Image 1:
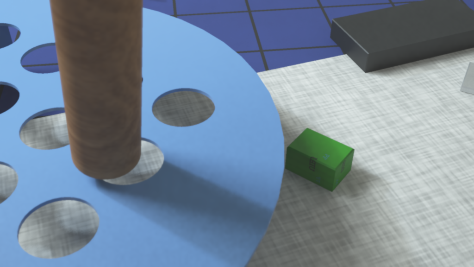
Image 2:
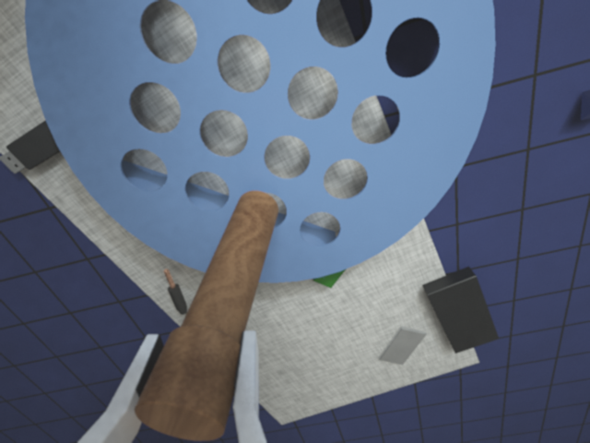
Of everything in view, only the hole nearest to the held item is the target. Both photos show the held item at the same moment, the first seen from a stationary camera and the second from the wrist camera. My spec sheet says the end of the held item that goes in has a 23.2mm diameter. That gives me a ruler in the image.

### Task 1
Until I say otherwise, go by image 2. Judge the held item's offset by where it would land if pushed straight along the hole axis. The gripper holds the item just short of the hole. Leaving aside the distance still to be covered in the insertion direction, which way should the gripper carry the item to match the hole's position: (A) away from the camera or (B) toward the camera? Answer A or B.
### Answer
A
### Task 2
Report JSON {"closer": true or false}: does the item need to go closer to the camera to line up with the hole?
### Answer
{"closer": false}
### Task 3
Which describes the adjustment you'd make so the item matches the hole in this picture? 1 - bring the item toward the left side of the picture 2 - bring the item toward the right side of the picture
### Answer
2
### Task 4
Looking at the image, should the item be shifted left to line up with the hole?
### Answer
No
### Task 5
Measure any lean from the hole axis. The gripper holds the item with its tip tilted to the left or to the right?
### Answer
The tip is tilted to the right.
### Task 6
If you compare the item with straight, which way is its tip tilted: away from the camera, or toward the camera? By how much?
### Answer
Toward the camera, 10 degrees
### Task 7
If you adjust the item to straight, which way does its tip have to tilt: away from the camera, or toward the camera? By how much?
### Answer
Away from the camera, 10 degrees
